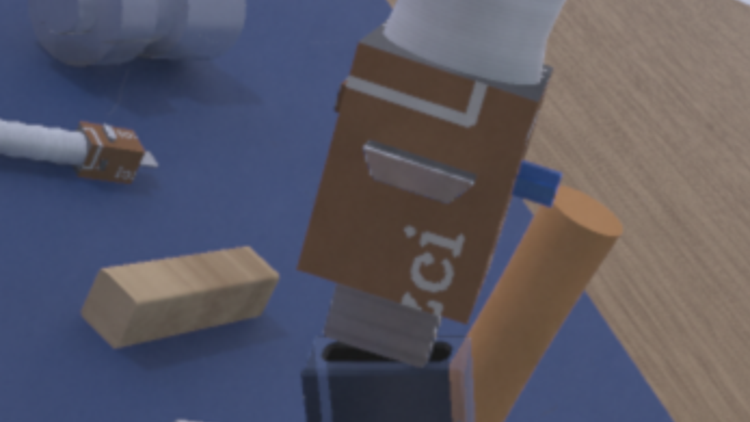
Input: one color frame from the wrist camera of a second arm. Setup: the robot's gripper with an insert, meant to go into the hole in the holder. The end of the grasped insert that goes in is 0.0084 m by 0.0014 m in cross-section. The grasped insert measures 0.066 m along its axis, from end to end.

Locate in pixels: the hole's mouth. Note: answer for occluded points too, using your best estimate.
[387, 351]
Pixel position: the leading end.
[375, 348]
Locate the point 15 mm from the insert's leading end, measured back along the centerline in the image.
[427, 172]
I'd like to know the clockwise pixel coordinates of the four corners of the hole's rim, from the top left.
[330, 343], [449, 343], [445, 360], [323, 360]
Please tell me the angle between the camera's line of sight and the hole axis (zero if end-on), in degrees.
59
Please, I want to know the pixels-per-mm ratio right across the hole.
12.8
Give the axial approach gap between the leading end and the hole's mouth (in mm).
1.4
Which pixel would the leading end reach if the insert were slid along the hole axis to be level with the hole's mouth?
[376, 364]
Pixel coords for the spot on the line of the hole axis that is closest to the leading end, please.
[385, 336]
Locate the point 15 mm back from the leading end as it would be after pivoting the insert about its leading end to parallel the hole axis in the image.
[359, 170]
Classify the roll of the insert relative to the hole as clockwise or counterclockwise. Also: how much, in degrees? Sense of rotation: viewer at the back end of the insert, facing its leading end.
4° clockwise
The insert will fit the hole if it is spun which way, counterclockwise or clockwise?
counterclockwise
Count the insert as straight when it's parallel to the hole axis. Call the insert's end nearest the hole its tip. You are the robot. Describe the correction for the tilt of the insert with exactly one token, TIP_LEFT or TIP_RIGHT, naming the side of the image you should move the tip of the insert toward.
TIP_RIGHT
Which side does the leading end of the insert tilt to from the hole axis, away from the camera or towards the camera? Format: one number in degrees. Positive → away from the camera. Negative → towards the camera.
-3
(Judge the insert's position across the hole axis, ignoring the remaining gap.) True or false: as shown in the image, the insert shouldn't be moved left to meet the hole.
True
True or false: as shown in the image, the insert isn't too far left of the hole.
False
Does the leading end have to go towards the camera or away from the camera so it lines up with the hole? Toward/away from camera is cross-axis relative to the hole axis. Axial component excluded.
away
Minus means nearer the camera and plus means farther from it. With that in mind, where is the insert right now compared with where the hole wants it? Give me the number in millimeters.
-1.8 mm
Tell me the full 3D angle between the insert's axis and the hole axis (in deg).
19
